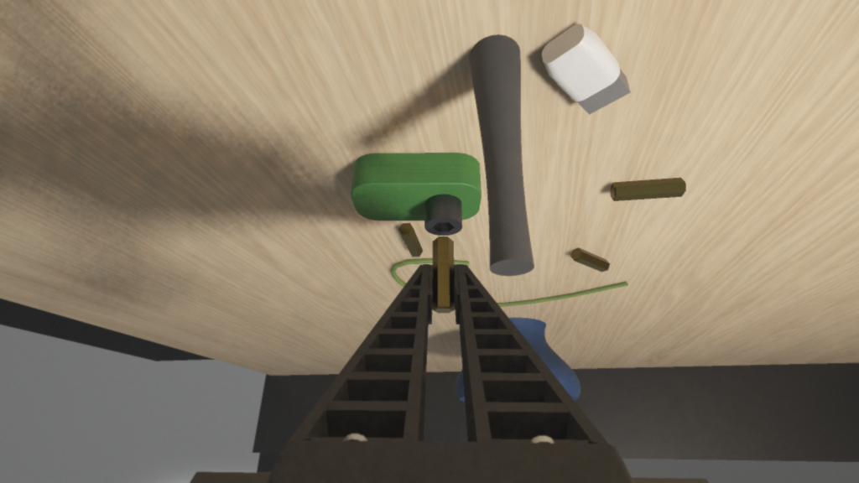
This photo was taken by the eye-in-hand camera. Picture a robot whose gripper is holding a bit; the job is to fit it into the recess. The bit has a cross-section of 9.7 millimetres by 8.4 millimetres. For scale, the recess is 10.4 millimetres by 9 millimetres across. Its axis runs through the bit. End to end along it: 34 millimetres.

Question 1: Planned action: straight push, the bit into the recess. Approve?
Yes. It's lined up and straight, so push it straight in.
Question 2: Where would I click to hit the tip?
x=443, y=240
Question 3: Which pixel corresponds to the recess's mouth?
x=443, y=227
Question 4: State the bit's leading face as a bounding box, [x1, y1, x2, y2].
[434, 236, 451, 243]
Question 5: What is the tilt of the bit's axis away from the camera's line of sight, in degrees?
64
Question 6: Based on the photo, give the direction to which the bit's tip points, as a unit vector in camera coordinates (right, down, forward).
[0.01, -0.90, 0.44]
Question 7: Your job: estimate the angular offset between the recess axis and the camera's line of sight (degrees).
62
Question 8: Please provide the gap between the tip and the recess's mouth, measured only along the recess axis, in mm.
6.7
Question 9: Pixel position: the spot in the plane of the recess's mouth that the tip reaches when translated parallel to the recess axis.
x=443, y=227
